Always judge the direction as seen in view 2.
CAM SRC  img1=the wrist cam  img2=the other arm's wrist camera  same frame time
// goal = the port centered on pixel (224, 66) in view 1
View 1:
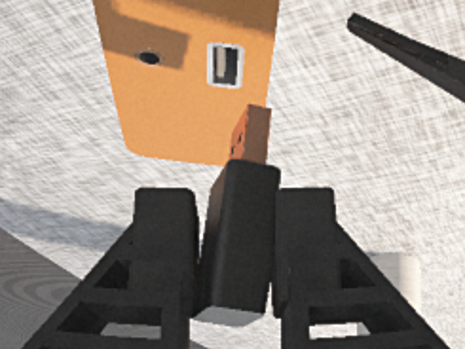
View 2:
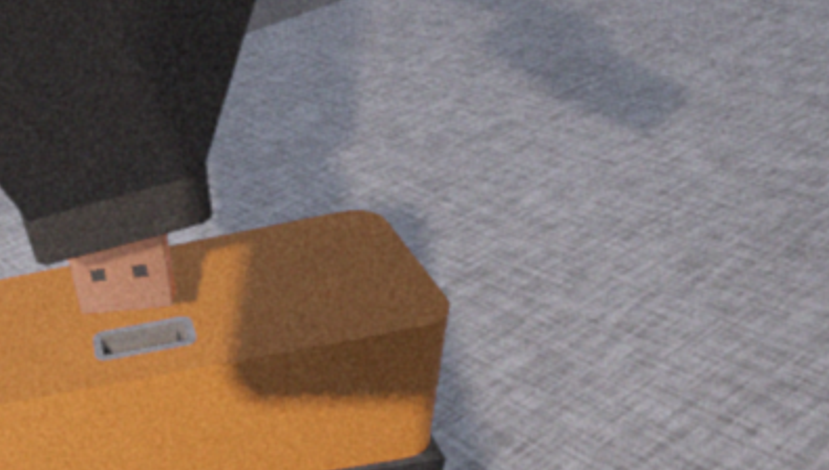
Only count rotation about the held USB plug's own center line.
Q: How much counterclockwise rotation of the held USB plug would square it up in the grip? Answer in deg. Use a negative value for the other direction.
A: 14.4

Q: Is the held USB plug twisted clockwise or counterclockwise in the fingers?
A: clockwise
